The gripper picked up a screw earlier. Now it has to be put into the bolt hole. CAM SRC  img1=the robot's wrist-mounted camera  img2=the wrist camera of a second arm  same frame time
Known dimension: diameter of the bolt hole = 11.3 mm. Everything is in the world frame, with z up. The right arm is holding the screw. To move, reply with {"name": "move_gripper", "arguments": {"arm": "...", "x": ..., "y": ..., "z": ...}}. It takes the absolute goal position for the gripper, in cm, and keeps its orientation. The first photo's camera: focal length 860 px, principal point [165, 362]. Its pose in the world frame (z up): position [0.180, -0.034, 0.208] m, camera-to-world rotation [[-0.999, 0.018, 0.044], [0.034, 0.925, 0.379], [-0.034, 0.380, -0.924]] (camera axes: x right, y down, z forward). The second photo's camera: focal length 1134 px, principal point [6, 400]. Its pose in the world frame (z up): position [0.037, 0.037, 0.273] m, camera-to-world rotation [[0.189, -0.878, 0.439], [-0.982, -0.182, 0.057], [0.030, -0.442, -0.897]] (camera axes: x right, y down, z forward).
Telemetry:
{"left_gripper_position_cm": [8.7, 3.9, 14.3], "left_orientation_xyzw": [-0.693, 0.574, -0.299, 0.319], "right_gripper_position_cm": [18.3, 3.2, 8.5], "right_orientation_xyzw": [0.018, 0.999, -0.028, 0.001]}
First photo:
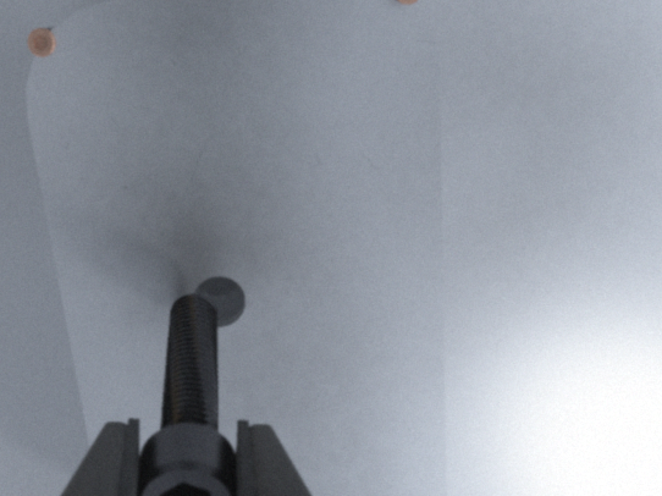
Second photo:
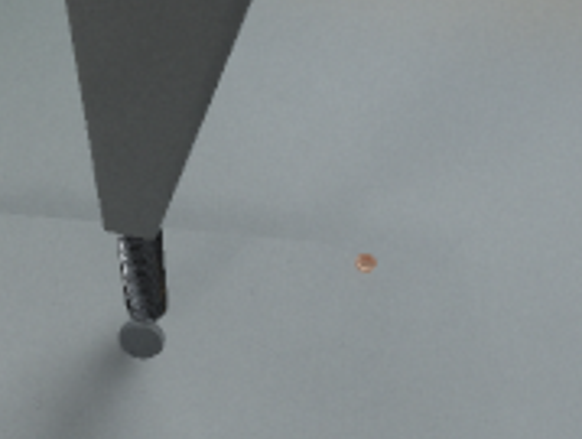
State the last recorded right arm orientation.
[0.018, 0.999, -0.028, 0.001]
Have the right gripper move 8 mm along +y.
{"name": "move_gripper", "arguments": {"arm": "right", "x": 18.3, "y": 4.0, "z": 8.5}}
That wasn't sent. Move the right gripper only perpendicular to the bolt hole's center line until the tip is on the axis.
{"name": "move_gripper", "arguments": {"arm": "right", "x": 17.8, "y": 3.2, "z": 8.5}}
